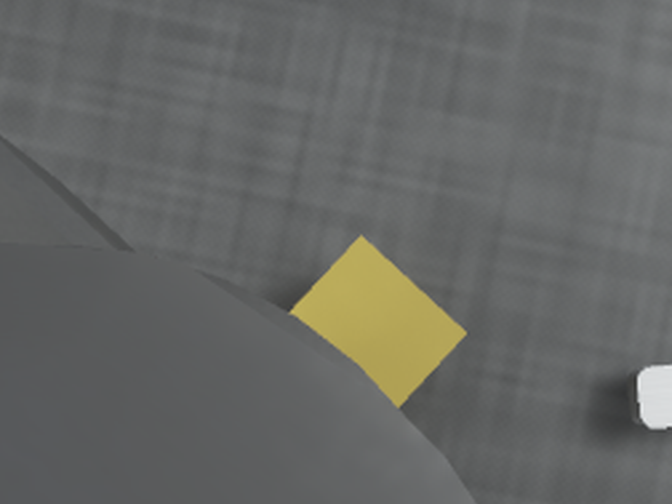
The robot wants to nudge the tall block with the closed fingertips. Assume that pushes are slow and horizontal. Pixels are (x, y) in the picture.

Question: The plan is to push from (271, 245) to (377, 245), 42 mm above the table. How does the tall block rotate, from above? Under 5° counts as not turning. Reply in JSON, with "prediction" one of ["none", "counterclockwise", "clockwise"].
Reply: {"prediction": "clockwise"}
